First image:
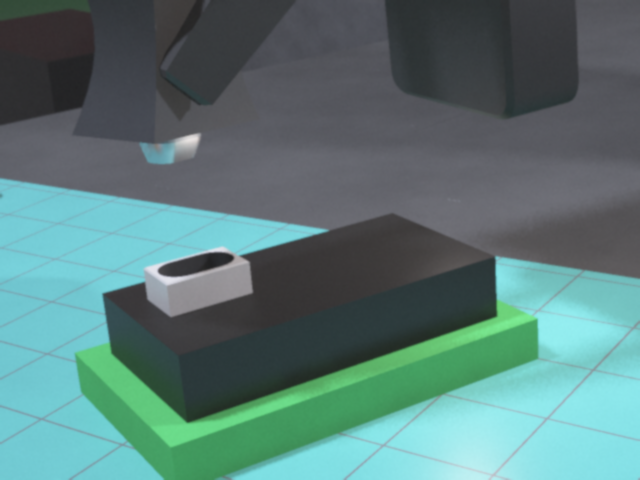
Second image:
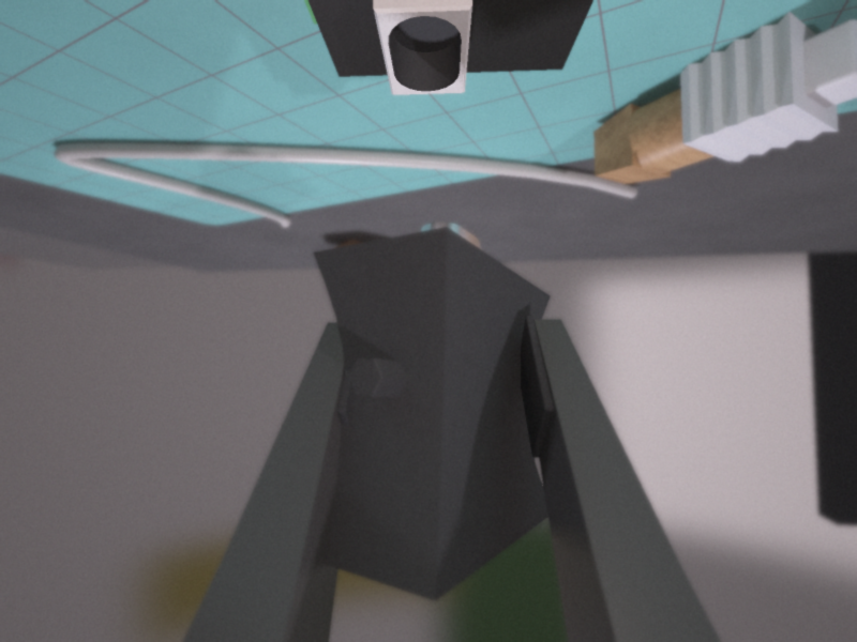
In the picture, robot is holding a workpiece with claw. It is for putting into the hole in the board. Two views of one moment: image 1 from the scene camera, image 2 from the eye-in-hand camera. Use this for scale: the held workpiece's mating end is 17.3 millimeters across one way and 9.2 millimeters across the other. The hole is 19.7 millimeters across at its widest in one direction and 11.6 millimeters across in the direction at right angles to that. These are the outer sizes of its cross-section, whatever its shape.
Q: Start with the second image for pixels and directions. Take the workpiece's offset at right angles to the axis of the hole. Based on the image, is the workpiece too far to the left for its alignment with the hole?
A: No

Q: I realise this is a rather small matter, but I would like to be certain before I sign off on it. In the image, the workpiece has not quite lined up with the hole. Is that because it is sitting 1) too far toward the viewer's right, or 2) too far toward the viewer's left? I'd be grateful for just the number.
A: 1

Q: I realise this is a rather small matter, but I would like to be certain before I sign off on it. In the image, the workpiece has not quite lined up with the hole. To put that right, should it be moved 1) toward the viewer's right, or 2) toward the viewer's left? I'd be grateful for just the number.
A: 2

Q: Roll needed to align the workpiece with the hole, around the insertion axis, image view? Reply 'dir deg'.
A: cw 30

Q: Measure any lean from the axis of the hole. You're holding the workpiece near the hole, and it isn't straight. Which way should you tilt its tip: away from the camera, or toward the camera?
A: toward

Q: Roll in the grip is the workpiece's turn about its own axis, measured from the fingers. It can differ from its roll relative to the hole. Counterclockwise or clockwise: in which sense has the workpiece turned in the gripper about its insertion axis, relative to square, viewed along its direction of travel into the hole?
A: Counterclockwise

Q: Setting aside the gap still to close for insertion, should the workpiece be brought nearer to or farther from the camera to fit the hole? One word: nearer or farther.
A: nearer

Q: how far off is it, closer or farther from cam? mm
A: farther, 4.6 mm

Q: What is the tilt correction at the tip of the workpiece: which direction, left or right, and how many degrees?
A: Left, 3°

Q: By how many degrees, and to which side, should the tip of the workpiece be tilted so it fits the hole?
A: 3° to the left
